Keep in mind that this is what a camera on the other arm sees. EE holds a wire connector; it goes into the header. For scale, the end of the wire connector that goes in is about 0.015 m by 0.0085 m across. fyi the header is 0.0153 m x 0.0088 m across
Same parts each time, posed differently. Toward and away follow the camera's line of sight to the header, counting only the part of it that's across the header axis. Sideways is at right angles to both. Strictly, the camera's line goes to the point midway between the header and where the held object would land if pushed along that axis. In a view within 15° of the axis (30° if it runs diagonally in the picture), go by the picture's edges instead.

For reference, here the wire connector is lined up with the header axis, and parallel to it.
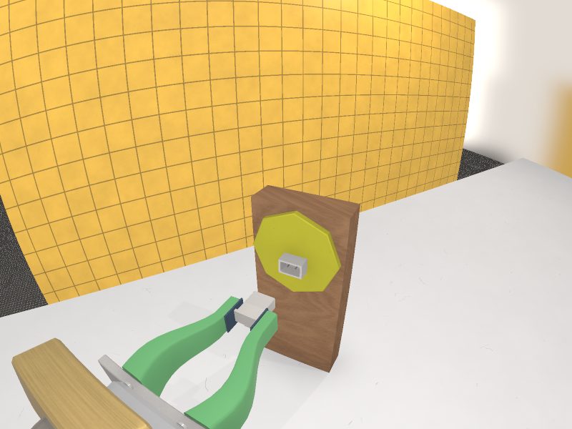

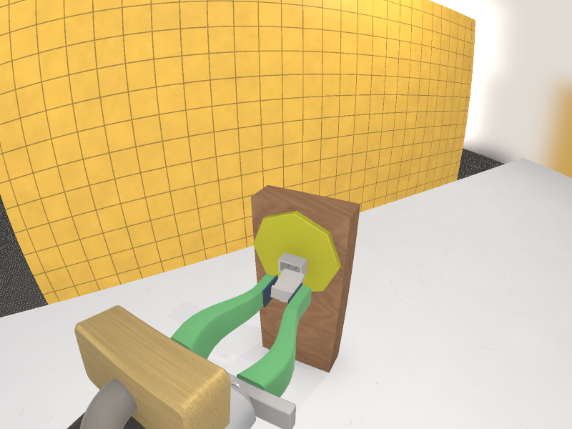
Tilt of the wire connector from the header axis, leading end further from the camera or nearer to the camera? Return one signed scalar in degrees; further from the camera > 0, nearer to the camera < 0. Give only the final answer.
+4
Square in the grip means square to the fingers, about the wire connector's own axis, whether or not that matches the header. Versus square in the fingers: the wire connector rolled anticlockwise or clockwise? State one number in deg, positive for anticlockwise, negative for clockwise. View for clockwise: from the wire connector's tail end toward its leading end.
-6
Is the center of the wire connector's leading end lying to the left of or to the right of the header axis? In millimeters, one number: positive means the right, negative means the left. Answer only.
+4.8
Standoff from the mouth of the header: 4.9 mm

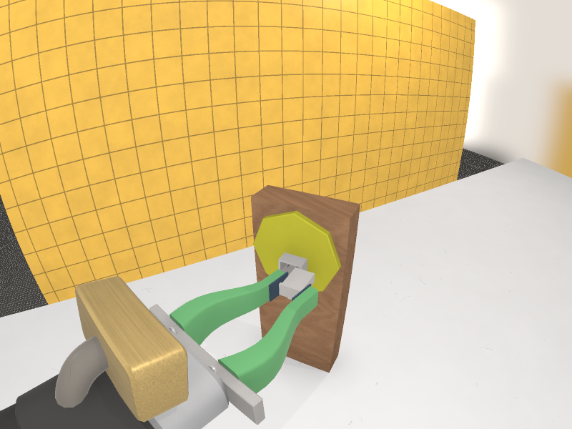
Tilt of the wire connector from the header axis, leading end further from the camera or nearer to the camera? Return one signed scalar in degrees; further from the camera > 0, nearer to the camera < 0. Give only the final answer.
+1
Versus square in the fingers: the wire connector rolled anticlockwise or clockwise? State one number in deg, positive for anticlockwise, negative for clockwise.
0
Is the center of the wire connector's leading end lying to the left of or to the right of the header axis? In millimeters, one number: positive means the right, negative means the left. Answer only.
+10.4
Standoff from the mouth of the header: 0.6 mm

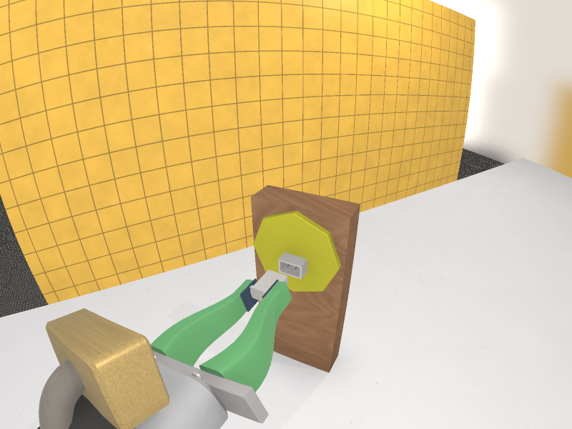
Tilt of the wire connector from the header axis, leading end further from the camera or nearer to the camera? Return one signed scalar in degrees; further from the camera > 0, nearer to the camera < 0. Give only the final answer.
0
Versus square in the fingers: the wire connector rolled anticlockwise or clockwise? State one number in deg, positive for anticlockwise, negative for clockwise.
-19
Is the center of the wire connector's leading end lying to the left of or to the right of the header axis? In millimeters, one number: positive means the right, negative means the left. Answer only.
-2.7
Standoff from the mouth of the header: 12.2 mm

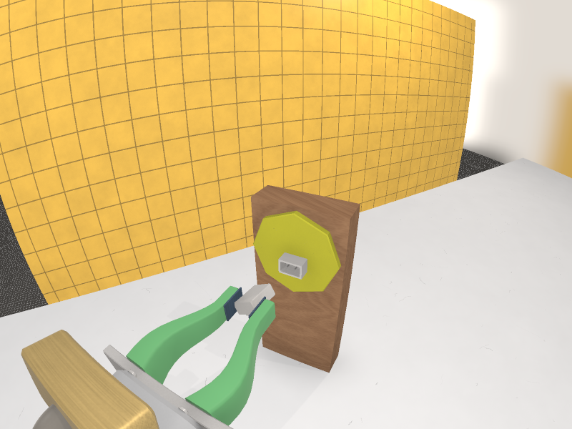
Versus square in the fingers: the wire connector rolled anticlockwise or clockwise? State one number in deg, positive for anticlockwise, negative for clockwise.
+29
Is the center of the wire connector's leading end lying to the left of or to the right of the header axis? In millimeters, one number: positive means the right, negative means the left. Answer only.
-4.0
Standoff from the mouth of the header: 26.9 mm

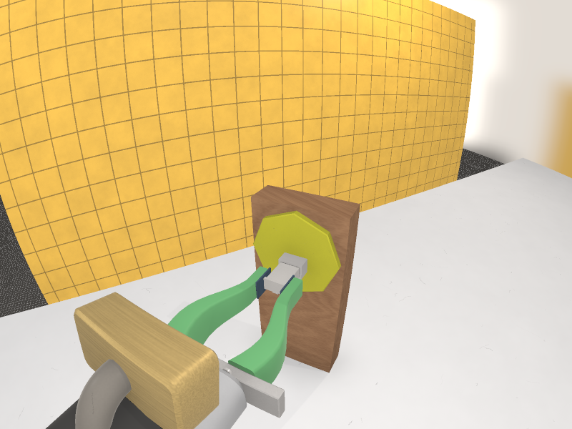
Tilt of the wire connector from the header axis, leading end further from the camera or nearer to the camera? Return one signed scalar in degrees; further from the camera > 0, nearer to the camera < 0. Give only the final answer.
0
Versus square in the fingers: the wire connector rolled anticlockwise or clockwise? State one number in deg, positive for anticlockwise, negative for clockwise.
0
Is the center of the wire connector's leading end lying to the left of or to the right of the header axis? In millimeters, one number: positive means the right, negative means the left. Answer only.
0.0
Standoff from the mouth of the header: 0.2 mm

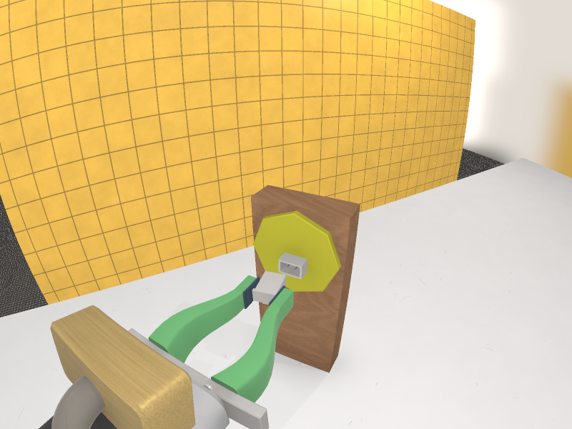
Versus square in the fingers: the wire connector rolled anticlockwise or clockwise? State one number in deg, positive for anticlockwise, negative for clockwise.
0
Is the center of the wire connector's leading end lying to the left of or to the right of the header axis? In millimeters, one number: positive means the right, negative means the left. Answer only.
-3.9
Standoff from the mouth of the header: 12.2 mm

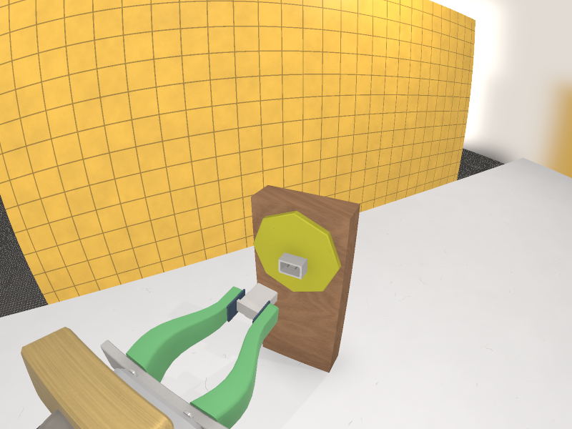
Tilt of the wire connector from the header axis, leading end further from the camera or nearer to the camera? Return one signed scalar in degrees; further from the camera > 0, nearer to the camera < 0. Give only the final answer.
-2
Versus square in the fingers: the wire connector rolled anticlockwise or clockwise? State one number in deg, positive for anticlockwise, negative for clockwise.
0
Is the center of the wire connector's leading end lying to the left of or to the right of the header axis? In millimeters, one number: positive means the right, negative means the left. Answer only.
-1.7
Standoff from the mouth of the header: 28.1 mm
